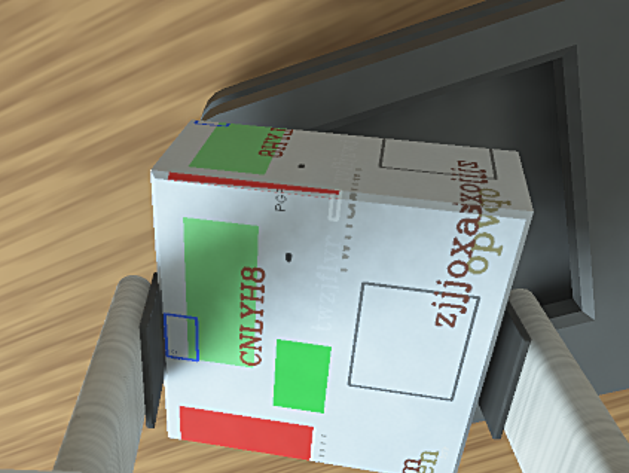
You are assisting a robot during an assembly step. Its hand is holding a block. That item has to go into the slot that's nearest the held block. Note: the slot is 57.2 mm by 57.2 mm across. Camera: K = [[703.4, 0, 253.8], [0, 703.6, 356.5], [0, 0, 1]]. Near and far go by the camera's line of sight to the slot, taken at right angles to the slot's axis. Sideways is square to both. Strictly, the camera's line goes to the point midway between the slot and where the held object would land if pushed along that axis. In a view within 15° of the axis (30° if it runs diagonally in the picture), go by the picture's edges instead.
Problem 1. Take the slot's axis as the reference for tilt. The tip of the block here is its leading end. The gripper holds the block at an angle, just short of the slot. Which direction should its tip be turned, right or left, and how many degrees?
Left, 11 degrees
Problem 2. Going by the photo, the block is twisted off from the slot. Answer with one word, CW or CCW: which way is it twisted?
CW
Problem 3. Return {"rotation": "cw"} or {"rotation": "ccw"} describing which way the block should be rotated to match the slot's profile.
{"rotation": "ccw"}
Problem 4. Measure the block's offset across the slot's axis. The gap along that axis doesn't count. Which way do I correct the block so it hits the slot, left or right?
right
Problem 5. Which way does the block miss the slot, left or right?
left
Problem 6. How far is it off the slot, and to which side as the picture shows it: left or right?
21.9 mm to the left
